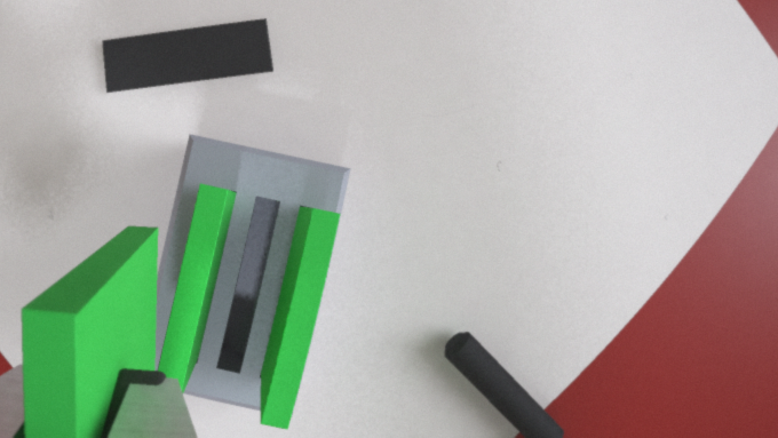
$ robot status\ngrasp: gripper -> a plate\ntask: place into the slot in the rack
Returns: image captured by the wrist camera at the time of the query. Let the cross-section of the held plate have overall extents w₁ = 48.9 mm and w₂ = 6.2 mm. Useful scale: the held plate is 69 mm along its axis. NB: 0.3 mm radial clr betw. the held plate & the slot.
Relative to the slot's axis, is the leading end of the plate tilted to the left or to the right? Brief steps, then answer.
Leading end at (141, 339)
30 mm back along its center line: (114, 391)
If it were straight, that would be at (109, 374)
The difference has a component of 4.7 px to the right
At about 5.84 px/mm, that's 4.7 / 5.84 = 0.8 mm
Its back end leans asin(0.8 / 30) = 2° that way, so its leading end points to the left
Final answer: Left
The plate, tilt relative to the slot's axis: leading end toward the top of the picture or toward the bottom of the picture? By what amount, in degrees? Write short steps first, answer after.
Leading end at (141, 339)
30 mm back along its center line: (114, 391)
If it were straight, that would be at (109, 374)
The difference has a component of 16.8 px toward the bottom of the picture
At about 5.61 px/mm, that's 16.8 / 5.61 = 3.0 mm
Its back end leans asin(3.0 / 30) = 6° that way, so its leading end points toward the top of the picture
Final answer: Up, 6 deg
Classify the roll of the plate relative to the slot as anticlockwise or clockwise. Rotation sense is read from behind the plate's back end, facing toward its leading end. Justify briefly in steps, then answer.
Across its leading end, its midline runs from (126, 338) to (155, 340)
Matched to the slot, that would run from (126, 336) to (155, 343)
So it's rolled about 10° anticlockwise
Final answer: Anticlockwise
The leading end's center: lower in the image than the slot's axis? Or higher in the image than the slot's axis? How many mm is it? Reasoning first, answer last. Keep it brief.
Leading end at (141, 339), slot at (248, 286)
Gap along the axis ≈ 45.4 mm
Pushed straight in, it lands at (170, 307)
Its miss has a component of 21.9 px toward the bottom of the picture
Scale that way ≈ 3.56 px/mm
Offset = 21.9 / 3.56 = 6.2 mm
Final answer: Lower, 6.2 mm
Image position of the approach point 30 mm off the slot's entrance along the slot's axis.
(246, 302)
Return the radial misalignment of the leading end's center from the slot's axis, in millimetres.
22.5 mm
